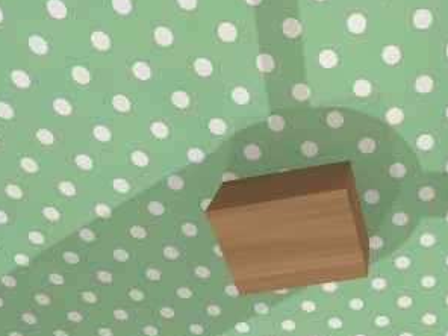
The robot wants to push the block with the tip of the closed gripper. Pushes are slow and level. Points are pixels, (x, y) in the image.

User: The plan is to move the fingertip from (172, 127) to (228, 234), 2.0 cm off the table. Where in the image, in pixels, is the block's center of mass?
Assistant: (294, 228)

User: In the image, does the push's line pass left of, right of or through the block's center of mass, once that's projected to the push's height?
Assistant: Left of it

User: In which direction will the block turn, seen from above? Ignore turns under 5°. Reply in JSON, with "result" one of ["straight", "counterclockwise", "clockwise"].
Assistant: {"result": "counterclockwise"}
